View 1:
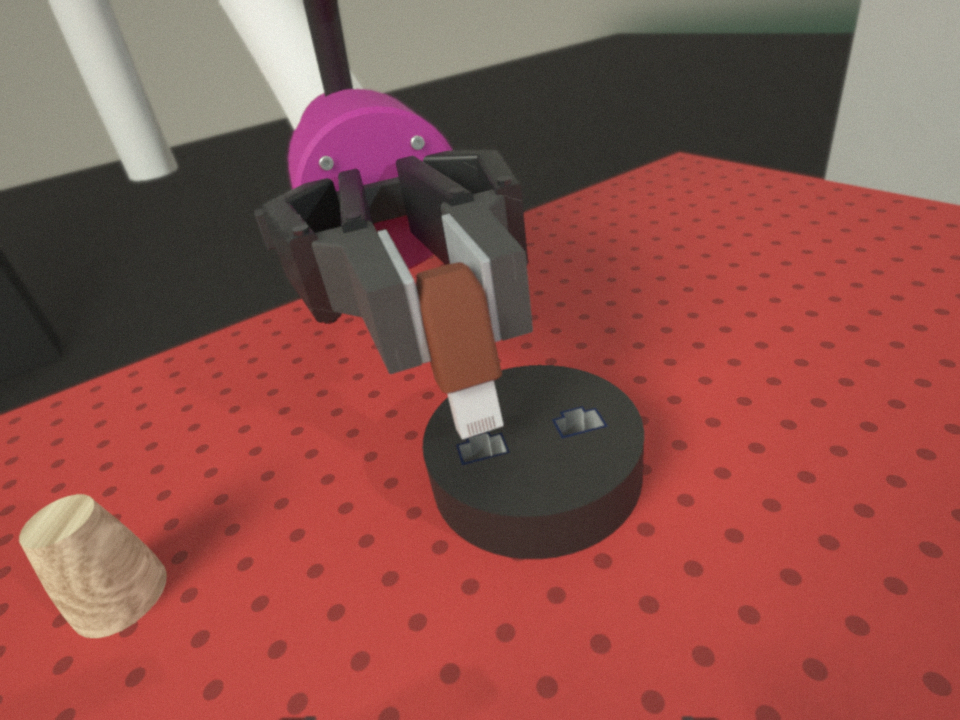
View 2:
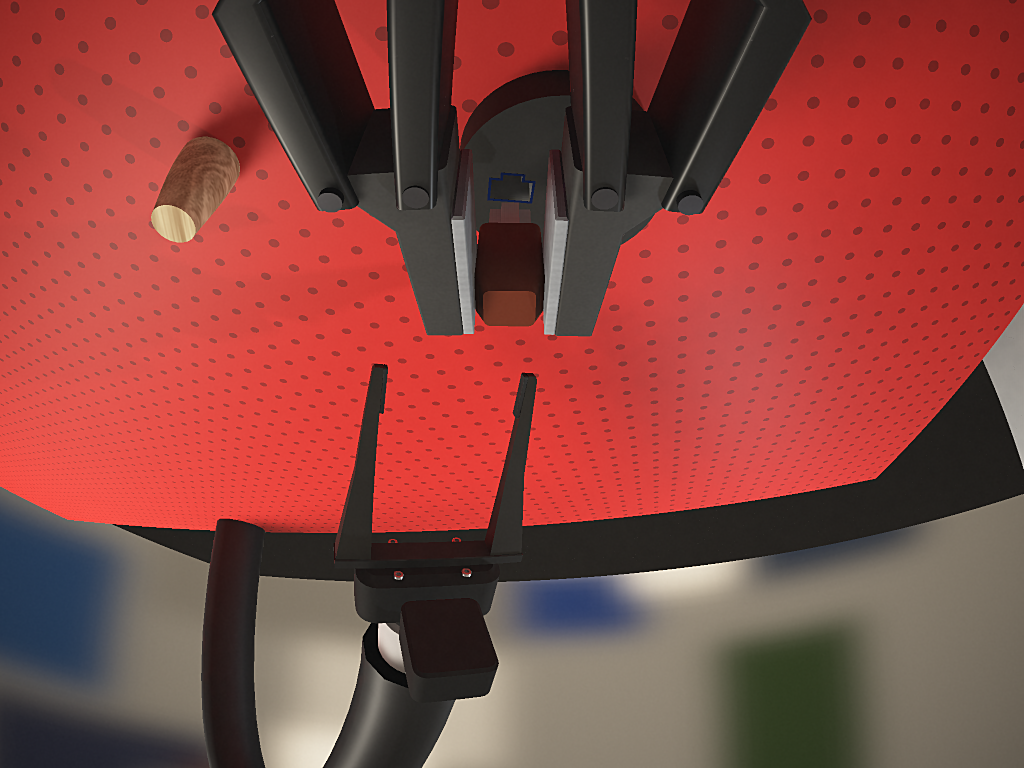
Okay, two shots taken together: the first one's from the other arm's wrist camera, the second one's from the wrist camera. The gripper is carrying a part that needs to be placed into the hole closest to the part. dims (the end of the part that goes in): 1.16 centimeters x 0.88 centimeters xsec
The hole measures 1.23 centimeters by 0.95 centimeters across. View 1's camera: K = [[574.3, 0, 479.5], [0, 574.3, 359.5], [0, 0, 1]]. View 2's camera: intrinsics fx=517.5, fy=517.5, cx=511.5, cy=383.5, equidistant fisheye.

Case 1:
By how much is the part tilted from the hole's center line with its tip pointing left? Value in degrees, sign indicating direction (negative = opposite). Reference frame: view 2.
0

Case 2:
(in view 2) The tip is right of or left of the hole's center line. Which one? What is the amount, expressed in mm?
left, 0.3 mm

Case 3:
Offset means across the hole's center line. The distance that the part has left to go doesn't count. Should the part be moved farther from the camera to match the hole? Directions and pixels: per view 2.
No

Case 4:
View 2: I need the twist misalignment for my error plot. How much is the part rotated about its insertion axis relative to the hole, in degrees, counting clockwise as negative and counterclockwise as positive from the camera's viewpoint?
5°

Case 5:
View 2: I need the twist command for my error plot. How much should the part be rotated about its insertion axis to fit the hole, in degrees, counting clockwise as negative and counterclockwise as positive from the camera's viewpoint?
-5°

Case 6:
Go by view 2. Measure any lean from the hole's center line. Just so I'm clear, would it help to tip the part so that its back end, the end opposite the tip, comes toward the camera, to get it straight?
No

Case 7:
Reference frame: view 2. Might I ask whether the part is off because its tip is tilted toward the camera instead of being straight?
No
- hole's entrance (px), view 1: [482, 448]
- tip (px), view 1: [479, 427]
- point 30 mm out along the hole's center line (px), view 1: [466, 363]
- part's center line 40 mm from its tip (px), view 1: [446, 286]
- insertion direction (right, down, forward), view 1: [0.14, 0.81, 0.56]
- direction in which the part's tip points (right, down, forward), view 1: [0.20, 0.91, 0.36]
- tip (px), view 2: [510, 218]
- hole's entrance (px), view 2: [511, 190]
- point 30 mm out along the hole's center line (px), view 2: [510, 259]
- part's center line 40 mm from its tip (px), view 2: [509, 298]
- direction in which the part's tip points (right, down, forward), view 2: [0.00, -0.71, 0.70]
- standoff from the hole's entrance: 10.2 mm
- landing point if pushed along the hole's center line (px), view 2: [510, 197]
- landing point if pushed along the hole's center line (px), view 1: [484, 454]
